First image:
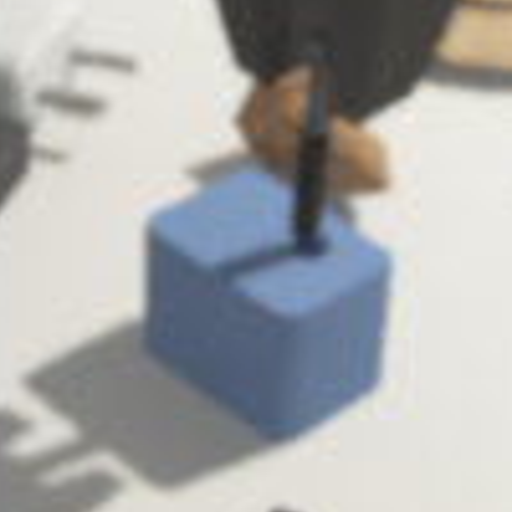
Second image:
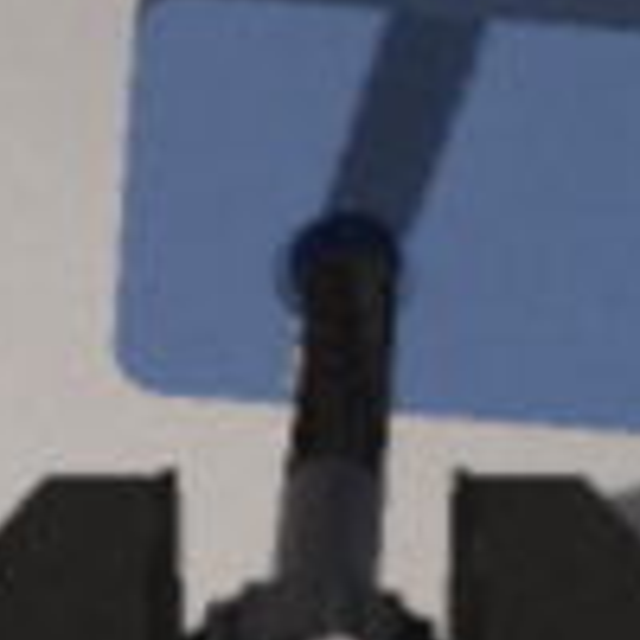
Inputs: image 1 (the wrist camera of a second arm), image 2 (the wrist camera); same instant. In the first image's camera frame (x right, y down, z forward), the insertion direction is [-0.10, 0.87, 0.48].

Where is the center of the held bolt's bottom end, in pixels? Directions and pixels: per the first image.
(304, 231)
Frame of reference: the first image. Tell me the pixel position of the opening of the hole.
(306, 244)
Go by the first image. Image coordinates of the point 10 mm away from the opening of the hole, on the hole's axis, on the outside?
(309, 199)
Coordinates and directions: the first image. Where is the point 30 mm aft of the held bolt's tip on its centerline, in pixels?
(321, 92)
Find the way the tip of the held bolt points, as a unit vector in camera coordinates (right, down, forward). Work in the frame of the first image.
[-0.14, 0.85, 0.51]
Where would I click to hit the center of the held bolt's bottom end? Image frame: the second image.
(351, 288)
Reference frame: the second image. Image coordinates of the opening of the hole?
(345, 271)
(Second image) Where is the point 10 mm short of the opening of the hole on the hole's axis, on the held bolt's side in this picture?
(347, 355)
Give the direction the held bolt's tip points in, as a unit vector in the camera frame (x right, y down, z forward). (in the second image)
[0.06, -0.56, 0.83]
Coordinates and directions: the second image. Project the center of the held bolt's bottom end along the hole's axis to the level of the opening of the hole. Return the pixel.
(350, 262)
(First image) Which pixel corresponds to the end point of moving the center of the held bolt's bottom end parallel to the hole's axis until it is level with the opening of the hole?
(303, 245)
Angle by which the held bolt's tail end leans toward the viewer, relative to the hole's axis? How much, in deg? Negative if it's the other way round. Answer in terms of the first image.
2
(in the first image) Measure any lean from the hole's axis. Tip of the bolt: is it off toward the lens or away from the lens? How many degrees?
Away from the lens, 2°
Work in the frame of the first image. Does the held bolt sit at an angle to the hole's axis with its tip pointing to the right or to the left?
left
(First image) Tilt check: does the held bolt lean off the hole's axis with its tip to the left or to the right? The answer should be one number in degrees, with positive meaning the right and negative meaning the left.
-2
